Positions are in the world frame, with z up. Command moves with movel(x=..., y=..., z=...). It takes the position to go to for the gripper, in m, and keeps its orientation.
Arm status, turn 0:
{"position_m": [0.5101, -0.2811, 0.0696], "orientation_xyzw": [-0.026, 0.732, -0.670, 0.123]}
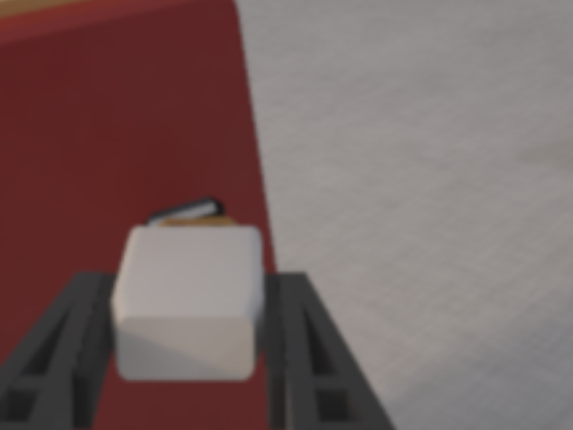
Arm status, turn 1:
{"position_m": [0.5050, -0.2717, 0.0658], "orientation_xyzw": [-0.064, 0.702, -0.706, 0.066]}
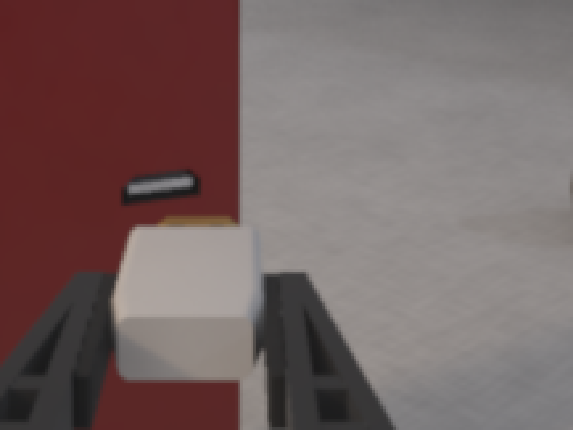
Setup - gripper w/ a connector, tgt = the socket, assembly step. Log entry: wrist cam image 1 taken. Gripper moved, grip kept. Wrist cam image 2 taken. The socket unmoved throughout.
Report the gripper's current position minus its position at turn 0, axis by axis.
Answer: [-0.0051, 0.0094, -0.0038]

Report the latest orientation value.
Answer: [-0.064, 0.702, -0.706, 0.066]
